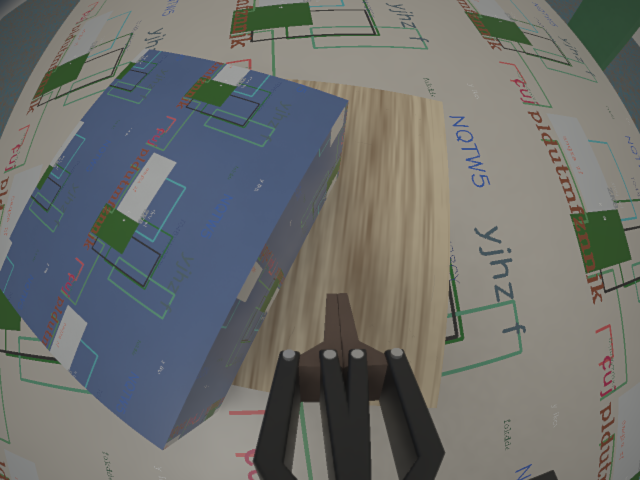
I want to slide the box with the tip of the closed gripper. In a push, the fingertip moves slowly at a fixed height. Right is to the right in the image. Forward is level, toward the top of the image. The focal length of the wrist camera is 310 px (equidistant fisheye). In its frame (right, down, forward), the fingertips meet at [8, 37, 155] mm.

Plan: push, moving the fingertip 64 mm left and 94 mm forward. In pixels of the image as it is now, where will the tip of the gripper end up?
[231, 154]

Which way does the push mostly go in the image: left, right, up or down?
up

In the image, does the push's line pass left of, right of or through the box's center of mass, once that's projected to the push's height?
Right of it

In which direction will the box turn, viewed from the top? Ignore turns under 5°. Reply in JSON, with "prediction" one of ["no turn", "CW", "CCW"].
{"prediction": "CCW"}

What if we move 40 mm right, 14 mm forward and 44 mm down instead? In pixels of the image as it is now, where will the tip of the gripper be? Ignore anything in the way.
[391, 295]

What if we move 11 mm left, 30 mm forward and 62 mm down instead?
[315, 277]
